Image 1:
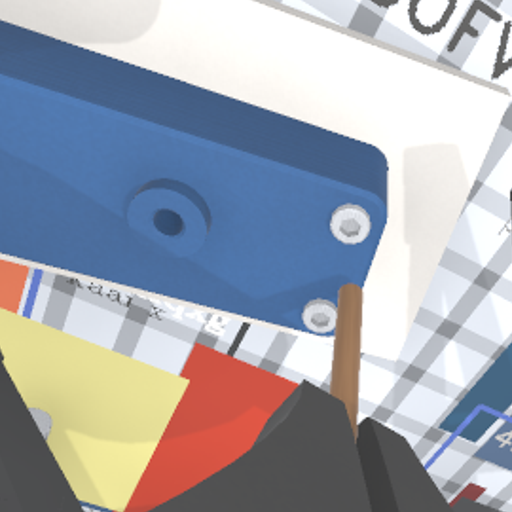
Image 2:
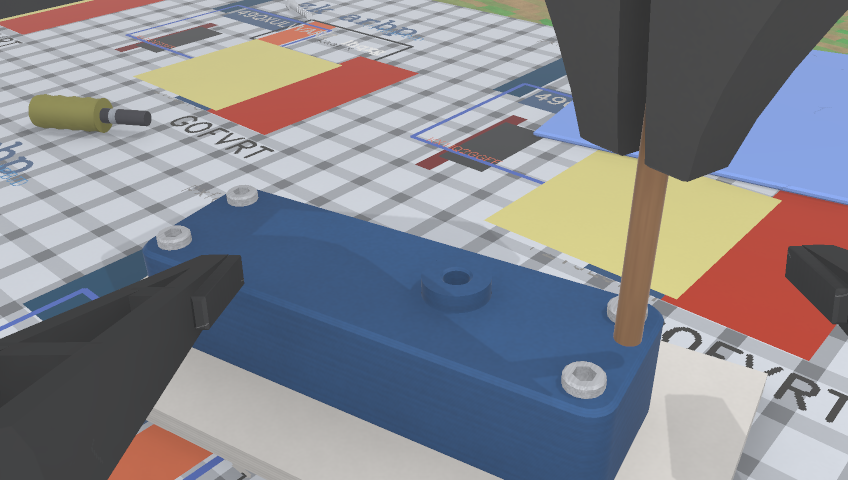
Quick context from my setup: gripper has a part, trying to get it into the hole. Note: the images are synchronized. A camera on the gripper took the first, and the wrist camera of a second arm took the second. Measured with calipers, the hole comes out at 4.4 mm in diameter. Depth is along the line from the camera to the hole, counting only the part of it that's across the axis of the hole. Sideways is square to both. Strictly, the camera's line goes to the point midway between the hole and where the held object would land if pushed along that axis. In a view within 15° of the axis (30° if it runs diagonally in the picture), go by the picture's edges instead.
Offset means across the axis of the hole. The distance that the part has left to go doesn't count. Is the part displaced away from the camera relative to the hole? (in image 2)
No

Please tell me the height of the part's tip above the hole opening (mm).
1

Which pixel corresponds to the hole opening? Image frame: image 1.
(167, 224)

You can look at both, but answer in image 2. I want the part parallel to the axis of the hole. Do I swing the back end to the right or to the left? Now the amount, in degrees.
0.5° left

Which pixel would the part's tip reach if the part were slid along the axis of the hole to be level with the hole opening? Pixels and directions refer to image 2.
(627, 340)

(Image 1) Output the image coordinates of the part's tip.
(350, 293)

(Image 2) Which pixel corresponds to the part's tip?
(627, 337)

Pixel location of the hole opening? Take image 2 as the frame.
(456, 275)

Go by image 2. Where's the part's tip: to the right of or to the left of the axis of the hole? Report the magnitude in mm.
26 mm right

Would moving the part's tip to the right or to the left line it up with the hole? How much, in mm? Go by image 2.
26 mm left

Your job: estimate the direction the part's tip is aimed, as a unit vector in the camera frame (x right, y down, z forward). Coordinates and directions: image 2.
[0.01, 0.85, 0.53]

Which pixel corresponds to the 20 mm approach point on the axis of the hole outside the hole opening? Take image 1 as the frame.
(128, 299)

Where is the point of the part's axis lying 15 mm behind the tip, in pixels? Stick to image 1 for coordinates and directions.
(346, 351)

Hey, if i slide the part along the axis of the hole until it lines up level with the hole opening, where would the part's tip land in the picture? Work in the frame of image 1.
(351, 291)
